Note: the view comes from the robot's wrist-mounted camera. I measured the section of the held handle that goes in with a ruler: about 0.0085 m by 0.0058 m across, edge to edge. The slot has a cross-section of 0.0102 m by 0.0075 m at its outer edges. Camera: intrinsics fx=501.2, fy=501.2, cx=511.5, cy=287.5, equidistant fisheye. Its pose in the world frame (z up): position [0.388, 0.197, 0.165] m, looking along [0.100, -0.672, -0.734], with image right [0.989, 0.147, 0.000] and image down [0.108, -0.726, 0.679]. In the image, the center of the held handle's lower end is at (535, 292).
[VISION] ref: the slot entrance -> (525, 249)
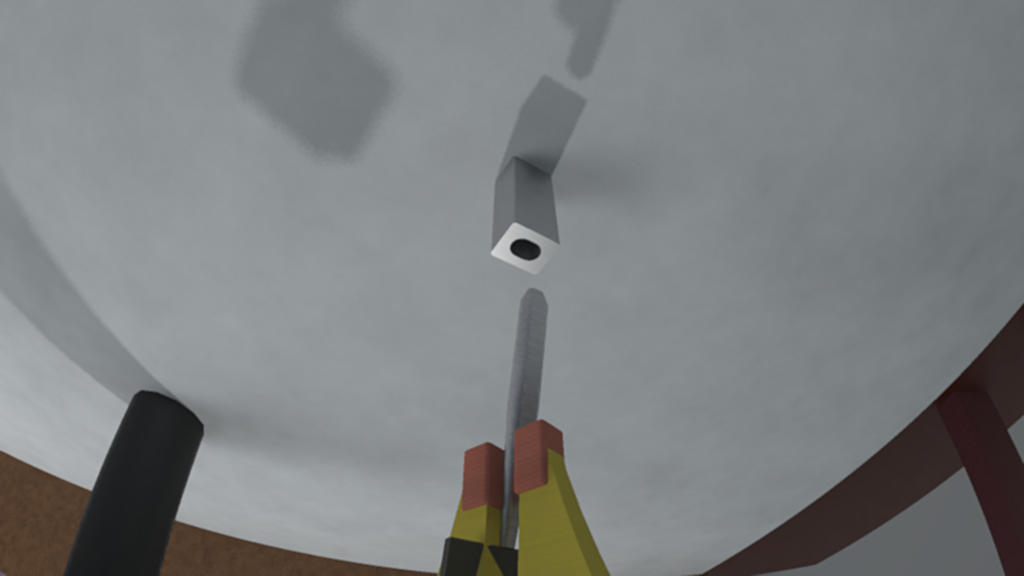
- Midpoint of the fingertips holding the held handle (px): (512, 442)
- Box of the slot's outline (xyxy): [509, 238, 541, 260]
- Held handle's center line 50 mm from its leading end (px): (516, 464)
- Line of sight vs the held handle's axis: 55°
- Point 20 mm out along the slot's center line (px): (526, 294)
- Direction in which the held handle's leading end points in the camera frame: [0.11, -0.81, 0.58]
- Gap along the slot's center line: 1.78 cm
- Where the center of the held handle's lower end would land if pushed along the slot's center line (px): (533, 253)
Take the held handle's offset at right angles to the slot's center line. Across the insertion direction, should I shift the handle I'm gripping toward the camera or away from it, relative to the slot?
I should shift it toward the camera.
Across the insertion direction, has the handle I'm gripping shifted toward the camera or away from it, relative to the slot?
It has shifted away from the camera.
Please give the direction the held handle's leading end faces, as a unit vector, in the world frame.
[0.08, 0.22, -0.97]
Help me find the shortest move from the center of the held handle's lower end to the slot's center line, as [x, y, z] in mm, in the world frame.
[-2.7, 1.1, 0.0]
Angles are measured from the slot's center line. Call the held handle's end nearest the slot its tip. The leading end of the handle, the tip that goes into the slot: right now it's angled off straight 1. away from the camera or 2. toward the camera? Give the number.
2
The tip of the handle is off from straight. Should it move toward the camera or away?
away
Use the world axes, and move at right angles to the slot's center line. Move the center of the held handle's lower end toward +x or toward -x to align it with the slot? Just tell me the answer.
-x
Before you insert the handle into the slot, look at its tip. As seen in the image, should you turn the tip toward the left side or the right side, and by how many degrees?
The left side, 7 degrees
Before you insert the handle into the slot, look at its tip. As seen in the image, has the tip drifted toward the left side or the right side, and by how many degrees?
The right side, 7 degrees
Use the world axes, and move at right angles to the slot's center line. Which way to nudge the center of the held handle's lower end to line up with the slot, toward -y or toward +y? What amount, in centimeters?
+y, 0.11 cm
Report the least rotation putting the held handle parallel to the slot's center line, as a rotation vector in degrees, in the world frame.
[-13, 5, 0]
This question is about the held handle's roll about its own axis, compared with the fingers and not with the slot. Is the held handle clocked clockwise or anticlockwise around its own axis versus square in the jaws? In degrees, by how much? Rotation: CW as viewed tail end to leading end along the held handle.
Anticlockwise, 15°
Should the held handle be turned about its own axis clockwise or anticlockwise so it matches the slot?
Anticlockwise
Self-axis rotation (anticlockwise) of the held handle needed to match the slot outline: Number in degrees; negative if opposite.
+4
